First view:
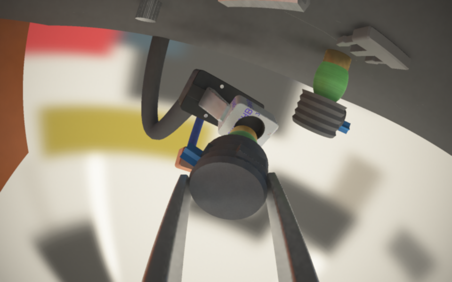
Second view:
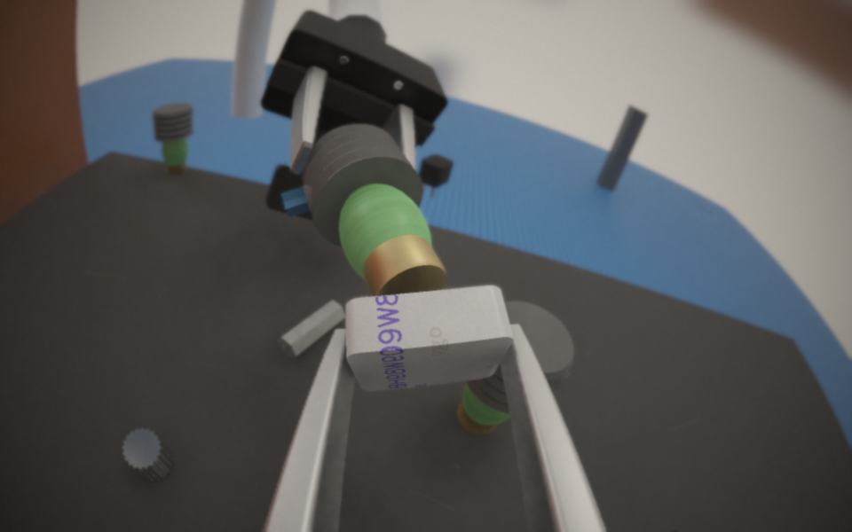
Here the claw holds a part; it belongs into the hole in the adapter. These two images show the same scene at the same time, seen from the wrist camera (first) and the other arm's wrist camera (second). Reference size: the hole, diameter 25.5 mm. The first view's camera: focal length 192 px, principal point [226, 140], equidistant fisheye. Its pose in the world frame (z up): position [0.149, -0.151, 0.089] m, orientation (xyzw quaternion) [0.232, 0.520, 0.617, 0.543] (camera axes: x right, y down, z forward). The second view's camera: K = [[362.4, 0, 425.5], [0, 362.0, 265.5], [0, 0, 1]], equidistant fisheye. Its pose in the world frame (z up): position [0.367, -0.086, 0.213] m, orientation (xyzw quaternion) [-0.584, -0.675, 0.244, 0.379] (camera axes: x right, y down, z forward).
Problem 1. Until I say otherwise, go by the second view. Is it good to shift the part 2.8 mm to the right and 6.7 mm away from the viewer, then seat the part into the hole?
Not yet. Tilt the part's rear end 17 deg to the right and 2 deg toward the viewer, pivoting on its tip. Then make that move, and push it straight in.
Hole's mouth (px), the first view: [249, 129]
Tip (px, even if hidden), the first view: [242, 138]
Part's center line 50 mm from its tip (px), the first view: [232, 172]
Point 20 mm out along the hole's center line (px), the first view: [252, 143]
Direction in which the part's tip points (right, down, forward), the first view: [0.20, -0.43, 0.88]
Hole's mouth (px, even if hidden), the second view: [425, 321]
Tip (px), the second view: [411, 290]
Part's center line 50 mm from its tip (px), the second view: [363, 193]
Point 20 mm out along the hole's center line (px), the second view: [417, 268]
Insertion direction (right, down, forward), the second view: [0.12, 0.82, -0.56]
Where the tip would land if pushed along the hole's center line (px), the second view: [414, 312]
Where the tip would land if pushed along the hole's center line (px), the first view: [242, 133]

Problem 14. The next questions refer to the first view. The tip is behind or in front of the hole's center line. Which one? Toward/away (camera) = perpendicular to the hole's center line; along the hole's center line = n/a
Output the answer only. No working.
Behind

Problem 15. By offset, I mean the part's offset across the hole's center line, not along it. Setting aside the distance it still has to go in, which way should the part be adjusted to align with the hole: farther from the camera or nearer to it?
Nearer

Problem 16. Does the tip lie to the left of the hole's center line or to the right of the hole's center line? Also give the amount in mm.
Left, 6.7 mm

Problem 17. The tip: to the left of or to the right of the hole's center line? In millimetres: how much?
Left, 6.7 mm
